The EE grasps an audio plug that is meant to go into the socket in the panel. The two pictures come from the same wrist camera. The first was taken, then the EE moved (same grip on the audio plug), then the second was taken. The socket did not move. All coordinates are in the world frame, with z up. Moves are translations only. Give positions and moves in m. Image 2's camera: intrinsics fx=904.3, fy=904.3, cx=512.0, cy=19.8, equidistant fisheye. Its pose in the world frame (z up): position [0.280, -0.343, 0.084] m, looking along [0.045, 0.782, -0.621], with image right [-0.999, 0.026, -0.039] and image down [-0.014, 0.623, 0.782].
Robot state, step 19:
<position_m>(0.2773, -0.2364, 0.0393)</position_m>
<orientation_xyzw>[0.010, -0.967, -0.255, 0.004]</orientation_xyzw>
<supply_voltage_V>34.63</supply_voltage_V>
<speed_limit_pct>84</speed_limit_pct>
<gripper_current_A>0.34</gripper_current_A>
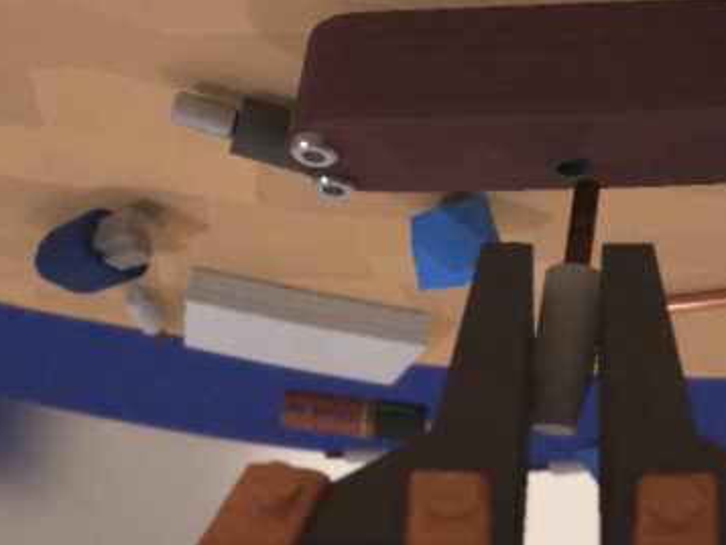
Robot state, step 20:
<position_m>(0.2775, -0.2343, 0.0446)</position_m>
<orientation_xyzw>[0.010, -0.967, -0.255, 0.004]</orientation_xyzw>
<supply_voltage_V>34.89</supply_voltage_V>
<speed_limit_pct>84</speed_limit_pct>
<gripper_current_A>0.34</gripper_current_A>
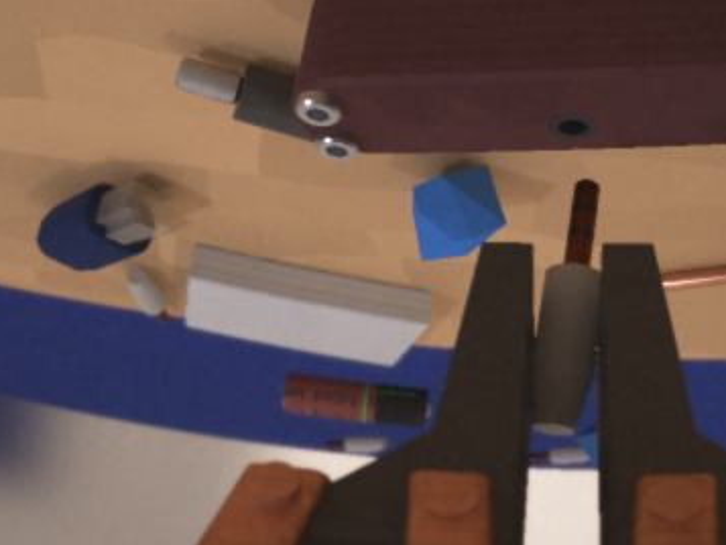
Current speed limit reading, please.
84%
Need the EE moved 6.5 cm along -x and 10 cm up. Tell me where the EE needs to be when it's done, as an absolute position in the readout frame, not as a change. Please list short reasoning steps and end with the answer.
Now at (0.2775, -0.2343, 0.0446)
Move by (-0.0650, 0.0000, 0.1000)
x: 0.2775 - 0.0650 = 0.2125
y: -0.2343 + 0.0000 = -0.2343
z: 0.0446 + 0.1000 = 0.1446
Answer: (0.2125, -0.2343, 0.1446)
